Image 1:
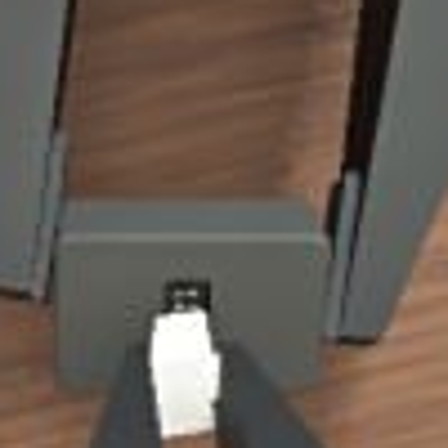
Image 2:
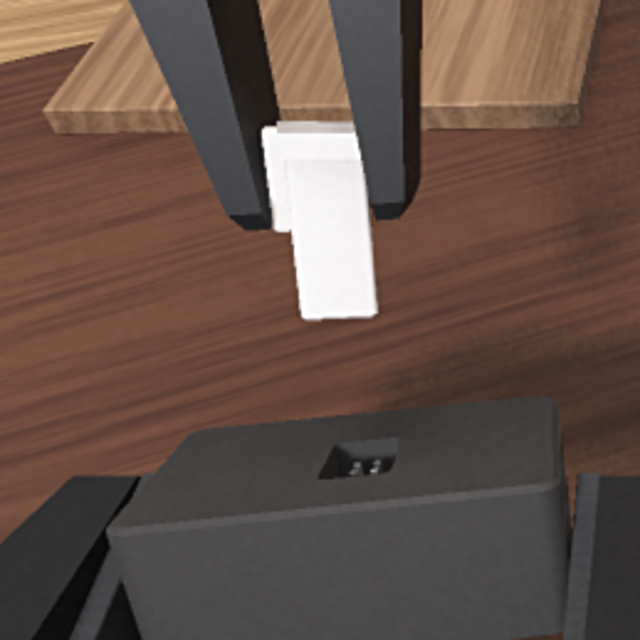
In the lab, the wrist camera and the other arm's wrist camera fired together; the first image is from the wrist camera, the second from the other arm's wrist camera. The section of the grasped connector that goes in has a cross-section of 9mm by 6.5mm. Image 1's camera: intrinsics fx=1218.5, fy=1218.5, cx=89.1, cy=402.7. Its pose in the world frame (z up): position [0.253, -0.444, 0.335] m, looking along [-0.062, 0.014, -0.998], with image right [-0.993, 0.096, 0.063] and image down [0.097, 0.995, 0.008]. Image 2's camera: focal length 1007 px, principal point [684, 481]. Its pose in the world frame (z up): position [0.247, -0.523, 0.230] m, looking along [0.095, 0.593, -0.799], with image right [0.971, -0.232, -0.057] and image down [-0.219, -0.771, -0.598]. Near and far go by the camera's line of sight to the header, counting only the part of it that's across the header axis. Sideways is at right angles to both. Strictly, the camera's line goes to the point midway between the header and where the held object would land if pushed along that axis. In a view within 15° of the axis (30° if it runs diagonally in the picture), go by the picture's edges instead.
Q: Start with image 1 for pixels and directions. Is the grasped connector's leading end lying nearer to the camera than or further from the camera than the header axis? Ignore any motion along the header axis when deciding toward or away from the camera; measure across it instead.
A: nearer
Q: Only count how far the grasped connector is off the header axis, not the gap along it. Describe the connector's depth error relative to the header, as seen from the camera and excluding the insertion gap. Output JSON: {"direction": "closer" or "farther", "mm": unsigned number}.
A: {"direction": "closer", "mm": 2.3}
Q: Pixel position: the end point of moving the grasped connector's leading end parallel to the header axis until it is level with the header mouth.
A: [178, 297]
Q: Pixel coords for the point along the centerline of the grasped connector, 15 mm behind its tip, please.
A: [181, 394]
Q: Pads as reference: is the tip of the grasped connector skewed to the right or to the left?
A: right
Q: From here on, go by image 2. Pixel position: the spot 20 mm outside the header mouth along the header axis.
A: [319, 259]
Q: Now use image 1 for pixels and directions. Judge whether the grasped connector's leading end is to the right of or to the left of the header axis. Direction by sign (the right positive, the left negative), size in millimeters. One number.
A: -0.9
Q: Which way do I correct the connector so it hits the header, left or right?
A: right
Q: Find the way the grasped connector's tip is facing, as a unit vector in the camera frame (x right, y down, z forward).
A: [0.10, -0.48, 0.87]
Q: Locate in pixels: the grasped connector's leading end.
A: [185, 343]
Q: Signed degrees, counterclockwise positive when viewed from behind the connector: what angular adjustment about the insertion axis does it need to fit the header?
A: -13
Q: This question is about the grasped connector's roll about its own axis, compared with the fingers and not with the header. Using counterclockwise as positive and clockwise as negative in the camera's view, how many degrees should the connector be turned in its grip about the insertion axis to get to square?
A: -13°
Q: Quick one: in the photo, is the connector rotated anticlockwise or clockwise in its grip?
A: It's rotated anticlockwise in its grip.
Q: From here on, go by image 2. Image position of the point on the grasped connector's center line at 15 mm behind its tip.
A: [321, 135]
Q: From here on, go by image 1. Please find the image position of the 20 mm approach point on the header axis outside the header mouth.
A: [196, 370]
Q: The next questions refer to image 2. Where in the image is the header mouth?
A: [361, 457]
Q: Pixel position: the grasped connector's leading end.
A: [338, 306]
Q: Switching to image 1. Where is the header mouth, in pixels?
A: [186, 309]
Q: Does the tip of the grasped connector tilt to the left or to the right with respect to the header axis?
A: right
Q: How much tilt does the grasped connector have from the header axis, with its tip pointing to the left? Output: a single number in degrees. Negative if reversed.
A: -6
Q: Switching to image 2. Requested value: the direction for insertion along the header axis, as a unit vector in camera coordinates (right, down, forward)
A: [0.06, 0.91, 0.42]
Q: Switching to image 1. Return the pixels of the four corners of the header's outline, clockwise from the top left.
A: [163, 280], [211, 280], [208, 338], [161, 338]
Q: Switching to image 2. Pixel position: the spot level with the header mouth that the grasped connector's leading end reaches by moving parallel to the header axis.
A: [370, 464]
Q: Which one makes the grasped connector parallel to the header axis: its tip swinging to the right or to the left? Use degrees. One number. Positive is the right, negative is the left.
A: +6
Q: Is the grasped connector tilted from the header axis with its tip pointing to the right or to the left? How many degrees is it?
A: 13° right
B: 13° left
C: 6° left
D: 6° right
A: C
